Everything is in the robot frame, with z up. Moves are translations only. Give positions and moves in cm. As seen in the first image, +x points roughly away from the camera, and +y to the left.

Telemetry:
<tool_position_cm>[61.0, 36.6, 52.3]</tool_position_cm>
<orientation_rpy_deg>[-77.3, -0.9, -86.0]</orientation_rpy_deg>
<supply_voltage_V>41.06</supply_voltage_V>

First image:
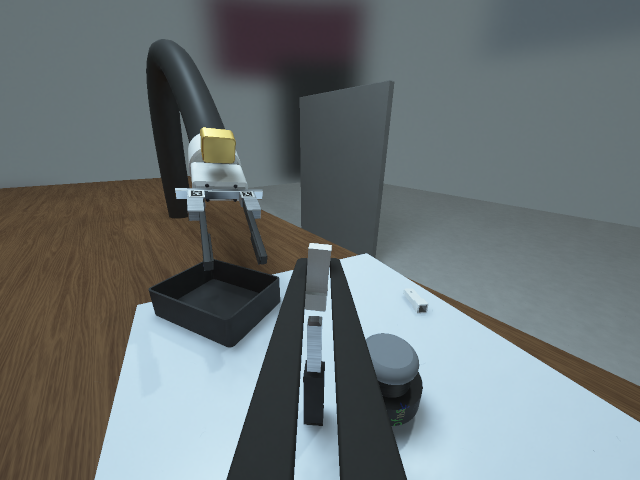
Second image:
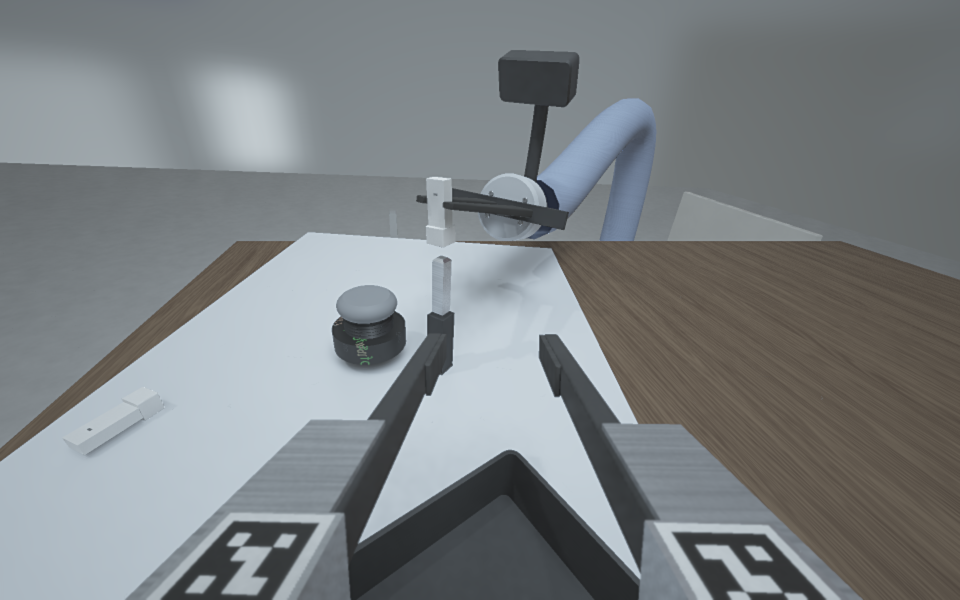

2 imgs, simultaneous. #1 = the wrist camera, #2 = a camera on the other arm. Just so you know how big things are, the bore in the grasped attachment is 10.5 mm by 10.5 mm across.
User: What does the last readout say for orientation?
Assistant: [-77.3, -0.9, -86.0]
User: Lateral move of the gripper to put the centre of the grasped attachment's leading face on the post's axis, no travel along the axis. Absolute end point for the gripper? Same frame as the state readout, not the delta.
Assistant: [60.9, 36.6, 52.3]
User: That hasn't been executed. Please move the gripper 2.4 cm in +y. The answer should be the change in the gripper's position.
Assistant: [0.0, 2.4, 0.0]
